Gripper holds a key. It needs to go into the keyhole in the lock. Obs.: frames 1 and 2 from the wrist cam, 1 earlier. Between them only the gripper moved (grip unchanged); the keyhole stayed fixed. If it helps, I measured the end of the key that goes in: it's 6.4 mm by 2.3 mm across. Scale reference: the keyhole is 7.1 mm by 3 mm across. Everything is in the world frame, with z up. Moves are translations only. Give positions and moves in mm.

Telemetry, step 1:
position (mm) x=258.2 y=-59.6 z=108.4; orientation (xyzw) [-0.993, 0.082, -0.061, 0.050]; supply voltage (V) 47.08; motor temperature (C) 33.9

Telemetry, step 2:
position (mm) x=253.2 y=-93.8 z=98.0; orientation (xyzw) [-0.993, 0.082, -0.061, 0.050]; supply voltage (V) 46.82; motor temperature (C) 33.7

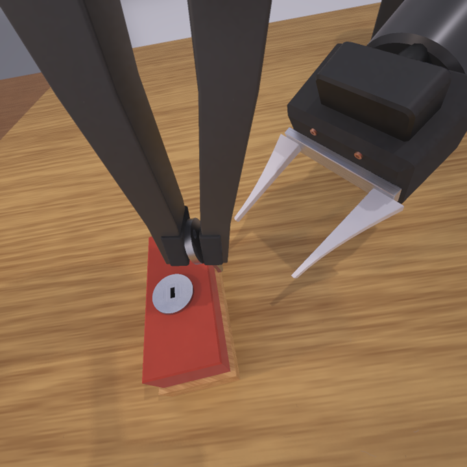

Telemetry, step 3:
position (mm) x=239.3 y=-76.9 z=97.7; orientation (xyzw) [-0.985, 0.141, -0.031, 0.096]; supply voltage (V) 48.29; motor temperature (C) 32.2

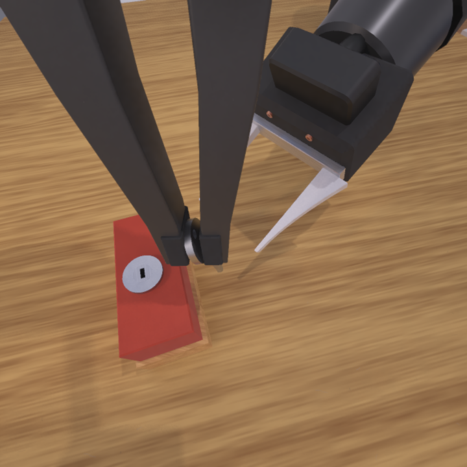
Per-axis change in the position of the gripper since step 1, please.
x=-18.9 y=-17.3 z=-10.7
